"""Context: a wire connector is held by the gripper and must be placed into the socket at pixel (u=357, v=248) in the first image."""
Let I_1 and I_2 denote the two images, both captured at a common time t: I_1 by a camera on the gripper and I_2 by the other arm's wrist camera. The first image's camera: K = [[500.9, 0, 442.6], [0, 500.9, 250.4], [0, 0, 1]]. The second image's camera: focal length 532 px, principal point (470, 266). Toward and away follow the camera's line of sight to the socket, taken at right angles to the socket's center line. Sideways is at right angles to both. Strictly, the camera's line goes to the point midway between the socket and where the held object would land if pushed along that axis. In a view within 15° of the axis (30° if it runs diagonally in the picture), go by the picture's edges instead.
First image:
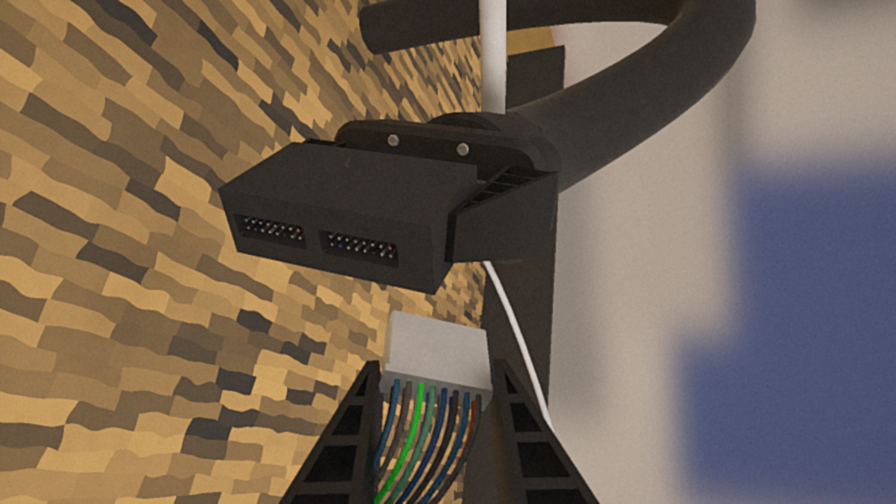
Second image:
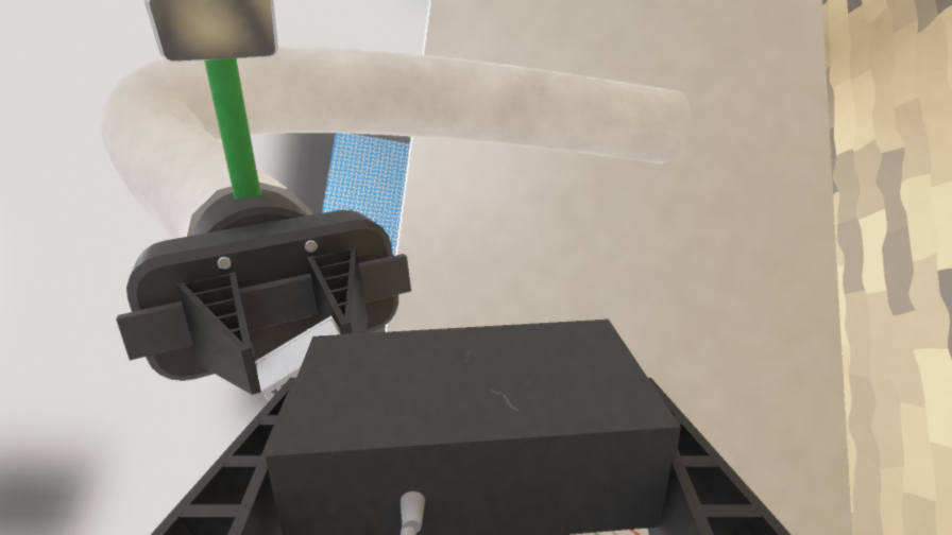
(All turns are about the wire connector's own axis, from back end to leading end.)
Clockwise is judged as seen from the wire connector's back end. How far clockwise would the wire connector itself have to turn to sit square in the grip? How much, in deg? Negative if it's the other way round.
-19
